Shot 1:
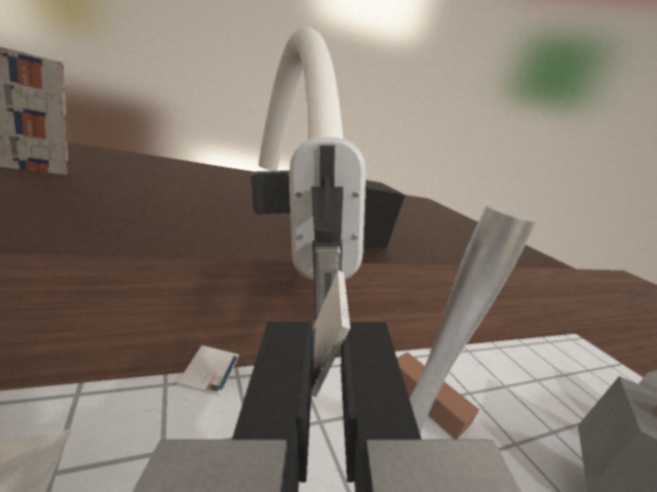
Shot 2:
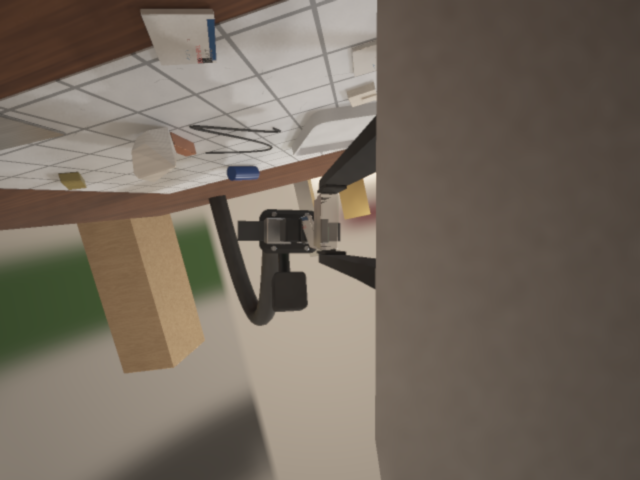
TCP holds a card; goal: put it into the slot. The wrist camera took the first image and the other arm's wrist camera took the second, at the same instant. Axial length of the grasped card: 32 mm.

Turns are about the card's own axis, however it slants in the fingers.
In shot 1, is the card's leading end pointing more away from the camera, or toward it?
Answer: Away
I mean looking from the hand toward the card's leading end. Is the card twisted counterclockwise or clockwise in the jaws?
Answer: Clockwise
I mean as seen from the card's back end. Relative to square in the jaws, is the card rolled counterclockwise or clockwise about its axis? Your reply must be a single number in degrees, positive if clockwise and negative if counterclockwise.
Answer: 21
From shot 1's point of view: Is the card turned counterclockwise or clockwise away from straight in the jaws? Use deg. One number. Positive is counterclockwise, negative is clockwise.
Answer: -21
